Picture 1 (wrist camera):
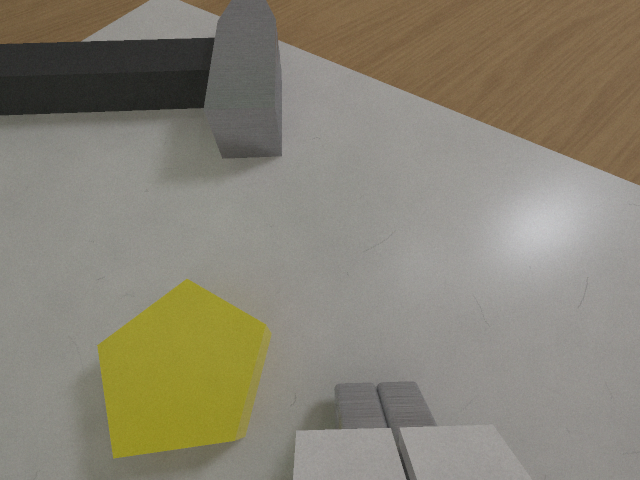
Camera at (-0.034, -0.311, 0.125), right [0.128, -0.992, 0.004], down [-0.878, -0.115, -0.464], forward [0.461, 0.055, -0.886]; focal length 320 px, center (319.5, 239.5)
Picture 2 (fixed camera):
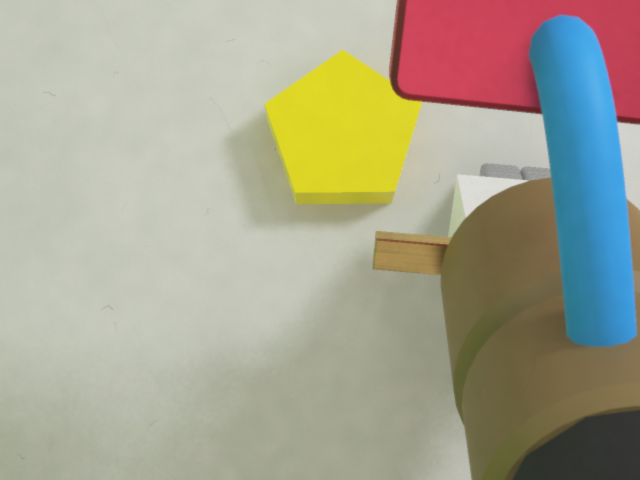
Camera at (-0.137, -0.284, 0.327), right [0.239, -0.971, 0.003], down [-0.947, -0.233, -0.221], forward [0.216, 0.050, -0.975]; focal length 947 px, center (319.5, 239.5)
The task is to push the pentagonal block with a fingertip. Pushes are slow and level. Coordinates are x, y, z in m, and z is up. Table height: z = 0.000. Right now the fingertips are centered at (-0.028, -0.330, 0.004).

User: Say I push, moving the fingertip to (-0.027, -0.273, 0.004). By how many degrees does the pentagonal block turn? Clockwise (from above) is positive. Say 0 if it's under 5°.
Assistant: 0
